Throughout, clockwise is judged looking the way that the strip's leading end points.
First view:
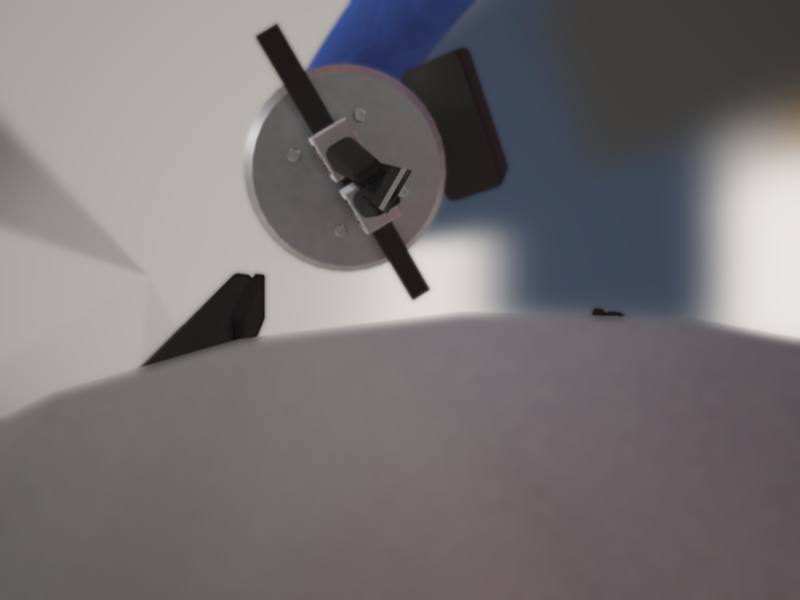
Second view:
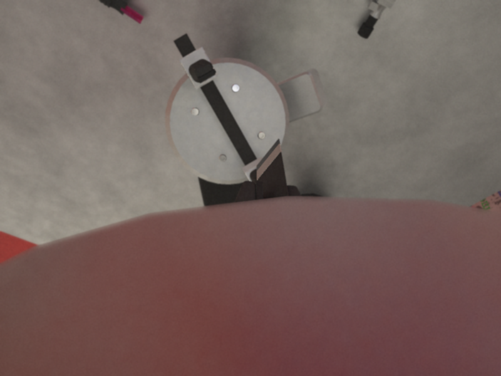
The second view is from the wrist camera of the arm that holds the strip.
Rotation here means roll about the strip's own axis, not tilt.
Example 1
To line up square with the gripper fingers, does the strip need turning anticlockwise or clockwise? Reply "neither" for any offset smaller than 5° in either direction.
Anticlockwise
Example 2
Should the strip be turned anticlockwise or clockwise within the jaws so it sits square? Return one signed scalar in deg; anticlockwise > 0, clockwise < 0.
29
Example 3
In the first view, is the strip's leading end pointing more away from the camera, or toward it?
Toward
